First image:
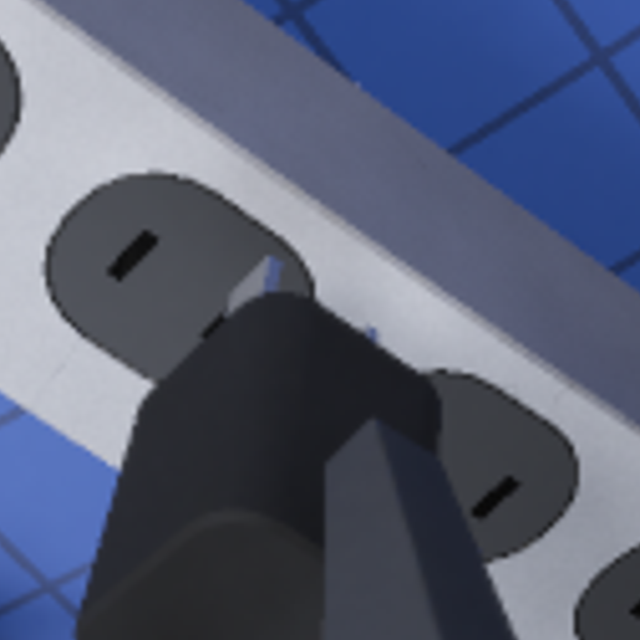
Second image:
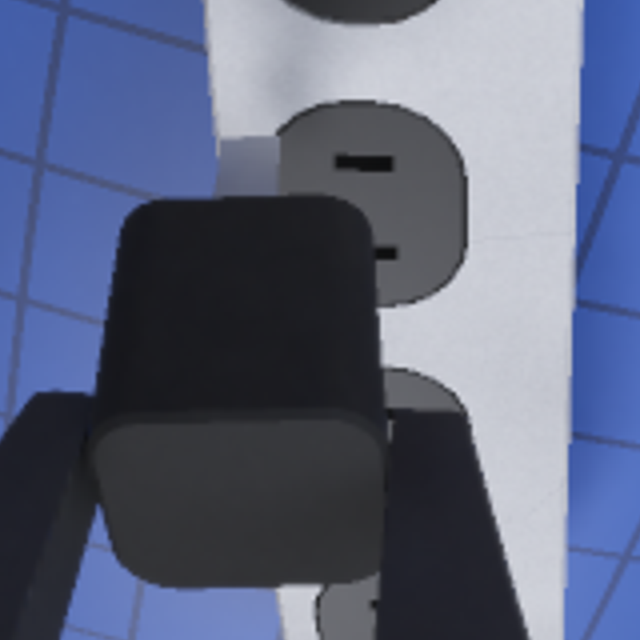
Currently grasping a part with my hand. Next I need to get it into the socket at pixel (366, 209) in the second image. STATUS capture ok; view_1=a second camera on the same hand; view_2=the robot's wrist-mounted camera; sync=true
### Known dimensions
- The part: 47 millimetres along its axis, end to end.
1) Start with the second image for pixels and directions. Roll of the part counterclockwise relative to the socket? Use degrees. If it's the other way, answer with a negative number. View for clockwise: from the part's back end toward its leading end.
0
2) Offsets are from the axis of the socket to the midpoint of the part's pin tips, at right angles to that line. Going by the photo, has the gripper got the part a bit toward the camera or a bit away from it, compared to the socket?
A bit toward the camera, 5.7 mm.
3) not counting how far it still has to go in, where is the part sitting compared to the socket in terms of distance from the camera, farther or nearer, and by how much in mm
nearer, 5.7 mm
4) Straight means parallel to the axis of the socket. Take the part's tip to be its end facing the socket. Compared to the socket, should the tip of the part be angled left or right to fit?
Right.
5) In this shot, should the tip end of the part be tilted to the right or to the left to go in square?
It should be tilted to the right.
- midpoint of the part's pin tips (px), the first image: [306, 310]
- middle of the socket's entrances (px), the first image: [180, 288]
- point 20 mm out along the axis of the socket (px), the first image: [167, 397]
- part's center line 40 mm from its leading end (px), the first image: [255, 588]
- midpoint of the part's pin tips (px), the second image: [256, 189]
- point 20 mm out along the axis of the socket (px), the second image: [351, 316]
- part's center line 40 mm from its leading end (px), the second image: [246, 454]
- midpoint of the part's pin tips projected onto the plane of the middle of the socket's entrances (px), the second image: [267, 145]
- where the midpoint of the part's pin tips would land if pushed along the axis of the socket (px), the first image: [306, 264]
